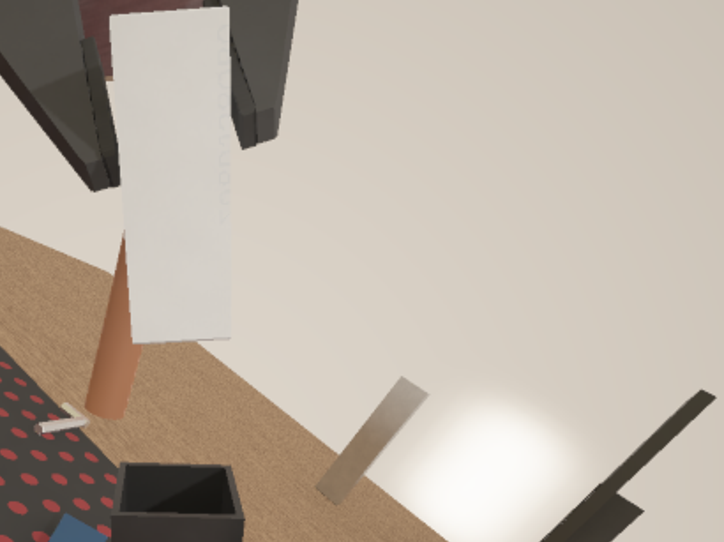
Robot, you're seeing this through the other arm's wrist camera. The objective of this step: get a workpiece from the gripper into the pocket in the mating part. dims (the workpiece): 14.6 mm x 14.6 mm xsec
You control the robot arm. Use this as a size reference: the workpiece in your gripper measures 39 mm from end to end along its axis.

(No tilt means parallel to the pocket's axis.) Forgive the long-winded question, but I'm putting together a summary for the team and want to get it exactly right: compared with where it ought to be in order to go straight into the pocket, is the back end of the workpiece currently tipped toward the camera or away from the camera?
Away
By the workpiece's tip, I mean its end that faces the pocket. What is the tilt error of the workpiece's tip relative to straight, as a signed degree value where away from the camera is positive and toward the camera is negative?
-3°
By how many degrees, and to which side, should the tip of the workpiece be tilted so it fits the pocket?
5° to the left
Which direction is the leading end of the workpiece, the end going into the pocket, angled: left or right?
right
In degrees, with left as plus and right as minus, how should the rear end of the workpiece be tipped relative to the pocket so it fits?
-5°
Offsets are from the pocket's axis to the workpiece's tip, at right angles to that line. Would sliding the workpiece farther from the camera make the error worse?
Yes
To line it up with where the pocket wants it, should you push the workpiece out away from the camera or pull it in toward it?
Pull in
